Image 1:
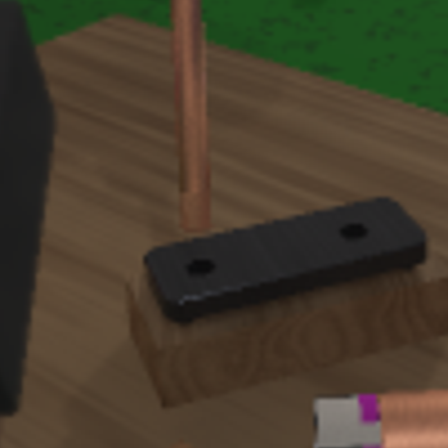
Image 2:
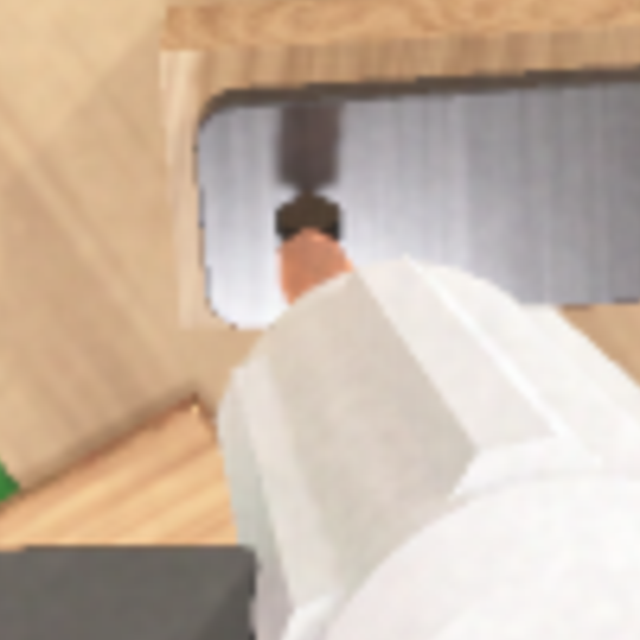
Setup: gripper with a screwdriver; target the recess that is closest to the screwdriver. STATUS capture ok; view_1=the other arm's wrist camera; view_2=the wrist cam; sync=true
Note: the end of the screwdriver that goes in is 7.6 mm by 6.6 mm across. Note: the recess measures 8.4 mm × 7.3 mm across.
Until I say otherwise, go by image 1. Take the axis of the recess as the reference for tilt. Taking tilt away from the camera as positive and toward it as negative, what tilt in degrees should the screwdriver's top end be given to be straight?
-16°
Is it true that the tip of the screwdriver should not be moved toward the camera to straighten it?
Yes
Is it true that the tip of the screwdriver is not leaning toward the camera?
No
